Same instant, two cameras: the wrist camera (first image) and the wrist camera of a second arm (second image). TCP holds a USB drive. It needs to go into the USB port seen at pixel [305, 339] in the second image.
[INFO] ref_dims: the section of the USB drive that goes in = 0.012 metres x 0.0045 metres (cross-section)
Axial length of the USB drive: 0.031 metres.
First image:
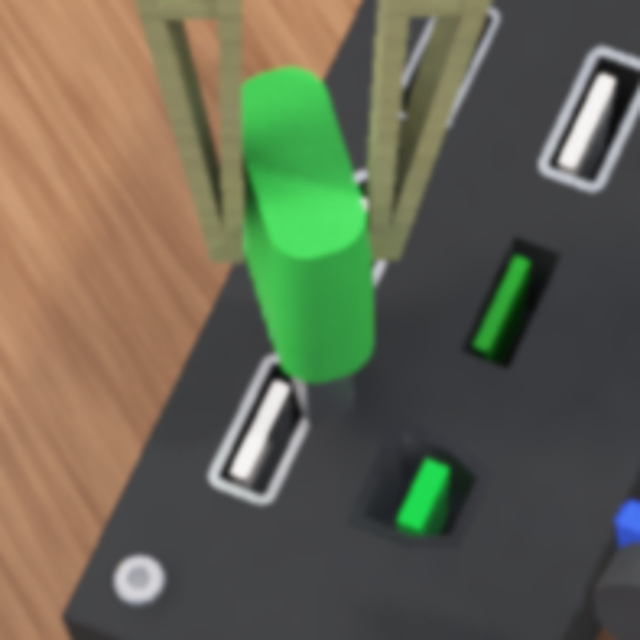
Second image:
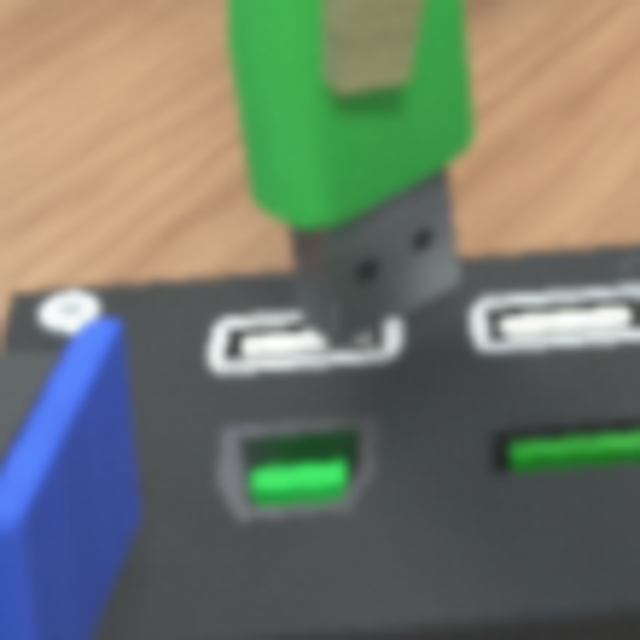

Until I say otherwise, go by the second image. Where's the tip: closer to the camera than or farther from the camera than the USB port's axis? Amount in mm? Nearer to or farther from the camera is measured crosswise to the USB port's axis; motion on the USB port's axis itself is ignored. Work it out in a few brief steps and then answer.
The second image: tip at x=382, y=306, USB port at x=305, y=339
The first image: tip at x=311, y=357, USB port at x=268, y=429
Let g be the gap along the axis, d the offset away from the second image's camera, and s the offset to the right in the second image
s ≈ 6.0 mm
In the second image it looks 1.5 mm out along the axis: 0.81 g + 0.58 d - 0.01 s = 1.5
In the first image it looks 4.6 mm across the axis (right is positive): -0.91 d + 0.42 s = 4.6
Solving: g = 3.6 mm, d = -2.3 mm
=> Closer, 2.3 mm
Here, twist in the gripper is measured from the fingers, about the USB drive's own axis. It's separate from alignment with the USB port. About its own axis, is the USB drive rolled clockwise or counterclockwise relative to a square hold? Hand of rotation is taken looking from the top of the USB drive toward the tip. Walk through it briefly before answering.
Across its tip, its midline runs from x=320, y=342 to x=443, y=272
Square in the fingers, that would run from x=308, y=333 to x=455, y=281
So it's rolled about 15° counterclockwise
=> Counterclockwise
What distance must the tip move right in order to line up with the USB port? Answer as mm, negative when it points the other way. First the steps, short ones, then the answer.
Tip at x=382, y=306, USB port at x=305, y=339
Gap along the axis ≈ 3.6 mm
Pushed straight in, it lands at x=387, y=345
Its miss has a component of 80.5 px right
Scale that way ≈ 13.34 px/mm
Offset = 80.5 / 13.34 = 6.0 mm
=> -6.0
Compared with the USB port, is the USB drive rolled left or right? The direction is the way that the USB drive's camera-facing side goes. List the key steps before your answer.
Across its tip, its midline runs from x=320, y=342 to x=443, y=272
Matched to the USB port, that would run from x=302, y=313 to x=463, y=300
So it's rolled about 41° right
=> Right
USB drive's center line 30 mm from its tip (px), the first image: x=298, y=170
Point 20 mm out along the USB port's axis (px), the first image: x=256, y=319
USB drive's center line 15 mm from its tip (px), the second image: x=361, y=135
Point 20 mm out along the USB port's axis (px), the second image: x=272, y=113
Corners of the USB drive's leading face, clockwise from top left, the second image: x=300, y=330, x=423, y=261, x=462, y=283, x=339, y=355
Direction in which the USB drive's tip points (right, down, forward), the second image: [0.03, 0.83, 0.55]
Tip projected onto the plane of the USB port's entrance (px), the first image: x=313, y=376
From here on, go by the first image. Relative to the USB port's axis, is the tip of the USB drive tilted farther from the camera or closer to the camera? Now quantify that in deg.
0°
